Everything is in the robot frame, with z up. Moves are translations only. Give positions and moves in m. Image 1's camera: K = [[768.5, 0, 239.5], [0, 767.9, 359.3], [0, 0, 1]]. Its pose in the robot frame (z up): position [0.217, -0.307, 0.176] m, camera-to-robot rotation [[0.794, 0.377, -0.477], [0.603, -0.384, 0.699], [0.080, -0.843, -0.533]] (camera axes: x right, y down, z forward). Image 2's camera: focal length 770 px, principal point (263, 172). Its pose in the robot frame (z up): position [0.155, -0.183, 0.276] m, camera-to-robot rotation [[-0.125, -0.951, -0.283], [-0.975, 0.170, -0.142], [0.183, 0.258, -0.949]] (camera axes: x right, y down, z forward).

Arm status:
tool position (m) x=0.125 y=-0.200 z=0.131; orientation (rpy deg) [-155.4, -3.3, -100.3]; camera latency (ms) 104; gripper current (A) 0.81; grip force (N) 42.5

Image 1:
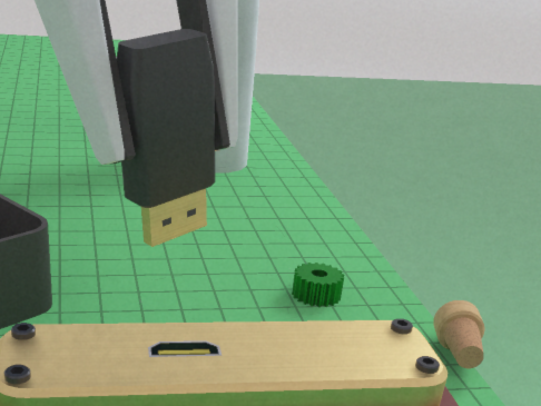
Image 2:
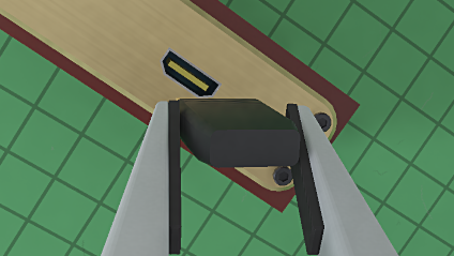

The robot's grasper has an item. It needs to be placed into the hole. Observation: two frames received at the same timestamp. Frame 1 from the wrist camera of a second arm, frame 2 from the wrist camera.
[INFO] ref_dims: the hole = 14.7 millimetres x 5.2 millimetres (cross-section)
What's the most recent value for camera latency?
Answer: 104 ms

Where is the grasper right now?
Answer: x=0.125 y=-0.200 z=0.131

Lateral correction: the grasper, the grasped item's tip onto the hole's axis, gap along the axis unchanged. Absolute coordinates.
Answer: x=0.128 y=-0.199 z=0.131
